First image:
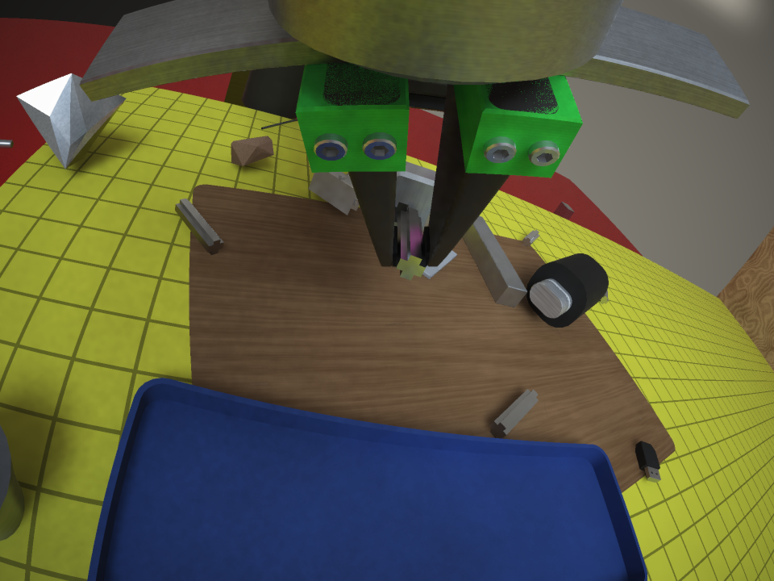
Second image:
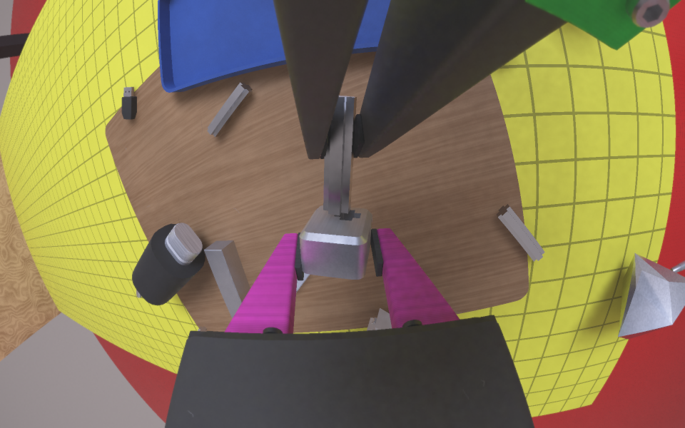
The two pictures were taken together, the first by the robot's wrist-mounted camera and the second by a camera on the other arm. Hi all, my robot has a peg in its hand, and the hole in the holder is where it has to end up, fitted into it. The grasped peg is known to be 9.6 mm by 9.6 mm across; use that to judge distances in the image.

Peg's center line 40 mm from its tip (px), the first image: [410, 265]
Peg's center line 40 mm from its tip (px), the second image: [341, 102]
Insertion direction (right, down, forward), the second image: [0.00, 0.91, 0.42]

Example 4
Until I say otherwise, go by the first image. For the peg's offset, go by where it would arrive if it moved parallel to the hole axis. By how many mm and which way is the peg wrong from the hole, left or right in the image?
4 mm right

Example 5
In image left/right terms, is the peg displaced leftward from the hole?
No
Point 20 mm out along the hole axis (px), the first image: [401, 234]
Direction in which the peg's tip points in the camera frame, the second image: [-0.03, 0.89, 0.45]

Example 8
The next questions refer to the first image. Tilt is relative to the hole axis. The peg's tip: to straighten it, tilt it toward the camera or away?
Toward, by 2°.
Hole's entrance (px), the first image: [400, 213]
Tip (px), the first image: [409, 217]
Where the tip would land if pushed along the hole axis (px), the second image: [336, 213]

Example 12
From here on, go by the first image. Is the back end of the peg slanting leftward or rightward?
It slants leftward.

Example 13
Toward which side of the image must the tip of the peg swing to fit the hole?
Left
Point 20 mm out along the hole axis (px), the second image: [348, 163]
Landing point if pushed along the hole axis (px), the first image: [408, 215]

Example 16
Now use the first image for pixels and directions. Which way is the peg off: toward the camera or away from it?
Away from the camera, 2 mm.

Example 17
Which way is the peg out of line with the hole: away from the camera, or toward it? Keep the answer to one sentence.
It is out of line away from the camera.

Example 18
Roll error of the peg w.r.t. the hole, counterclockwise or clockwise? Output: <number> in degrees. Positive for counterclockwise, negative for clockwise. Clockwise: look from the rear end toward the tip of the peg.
-3
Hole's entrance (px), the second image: [347, 214]
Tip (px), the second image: [336, 209]

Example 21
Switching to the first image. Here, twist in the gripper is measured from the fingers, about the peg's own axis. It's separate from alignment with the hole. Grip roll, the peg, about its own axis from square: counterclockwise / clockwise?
Clockwise

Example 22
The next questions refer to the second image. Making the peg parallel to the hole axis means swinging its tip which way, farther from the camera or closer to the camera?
Closer
